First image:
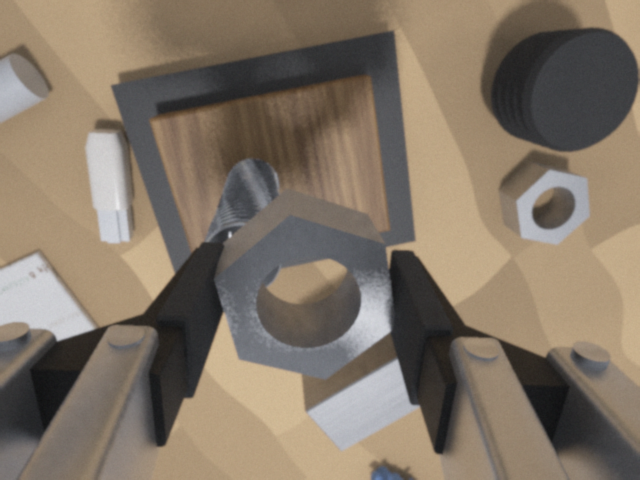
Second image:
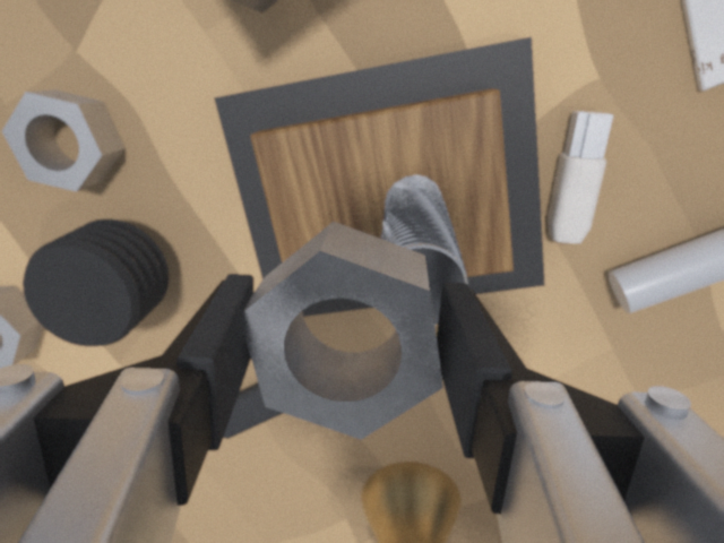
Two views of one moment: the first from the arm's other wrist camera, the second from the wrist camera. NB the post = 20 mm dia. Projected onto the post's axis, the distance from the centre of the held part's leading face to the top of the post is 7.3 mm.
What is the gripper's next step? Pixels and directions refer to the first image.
Move the held part 14.3 mm left and 2.3 mm away from the camera. Then guide it straight on.
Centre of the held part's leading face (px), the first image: (303, 265)
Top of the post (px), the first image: (242, 260)
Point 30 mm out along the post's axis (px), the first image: (231, 332)
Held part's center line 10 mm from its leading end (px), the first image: (306, 286)
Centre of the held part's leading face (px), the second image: (351, 308)
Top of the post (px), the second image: (422, 288)
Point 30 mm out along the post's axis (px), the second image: (429, 365)
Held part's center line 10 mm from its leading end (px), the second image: (346, 332)
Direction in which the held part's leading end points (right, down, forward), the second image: [0.07, -0.36, 0.93]
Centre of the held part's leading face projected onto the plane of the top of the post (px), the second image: (354, 293)
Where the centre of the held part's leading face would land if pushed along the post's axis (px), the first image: (301, 252)

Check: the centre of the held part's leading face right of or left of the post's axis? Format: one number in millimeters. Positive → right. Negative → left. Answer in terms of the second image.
-14.3
